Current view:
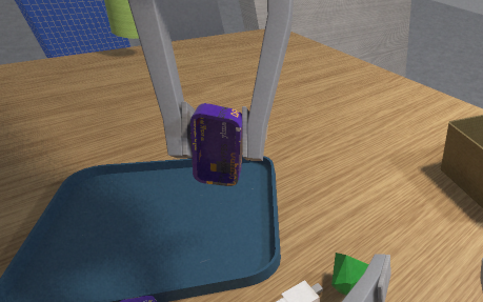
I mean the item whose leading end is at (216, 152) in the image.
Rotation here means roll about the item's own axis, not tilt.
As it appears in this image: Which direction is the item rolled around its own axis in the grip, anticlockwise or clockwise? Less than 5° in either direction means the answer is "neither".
clockwise
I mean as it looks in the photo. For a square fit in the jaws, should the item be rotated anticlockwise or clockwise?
anticlockwise
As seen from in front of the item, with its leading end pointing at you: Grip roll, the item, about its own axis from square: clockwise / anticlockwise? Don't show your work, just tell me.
clockwise
